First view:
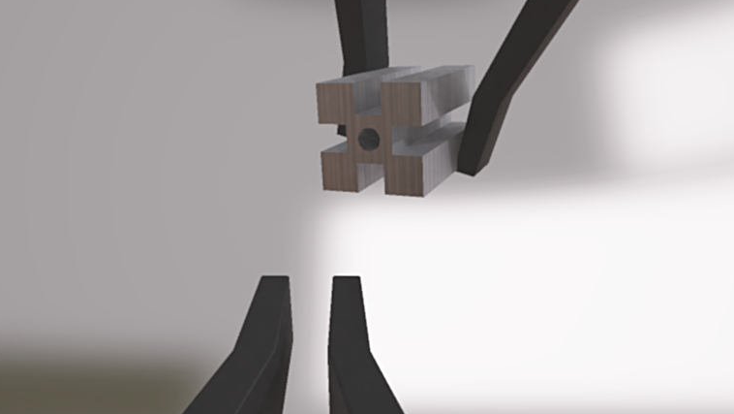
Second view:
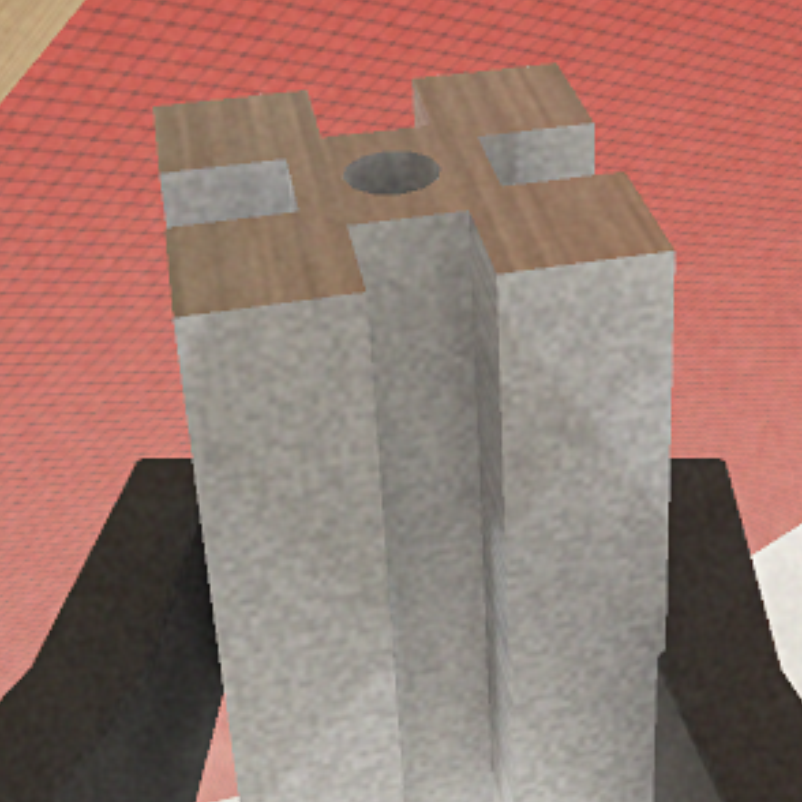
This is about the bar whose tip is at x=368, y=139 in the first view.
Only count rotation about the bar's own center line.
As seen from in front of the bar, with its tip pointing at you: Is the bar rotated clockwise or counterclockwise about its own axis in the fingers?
counterclockwise

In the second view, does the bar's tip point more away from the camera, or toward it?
toward

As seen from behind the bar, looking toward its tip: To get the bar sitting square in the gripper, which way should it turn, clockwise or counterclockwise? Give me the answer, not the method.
counterclockwise

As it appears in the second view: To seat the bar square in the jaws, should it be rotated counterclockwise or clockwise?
clockwise

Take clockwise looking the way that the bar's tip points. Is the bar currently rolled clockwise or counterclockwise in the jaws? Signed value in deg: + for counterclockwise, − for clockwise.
-14
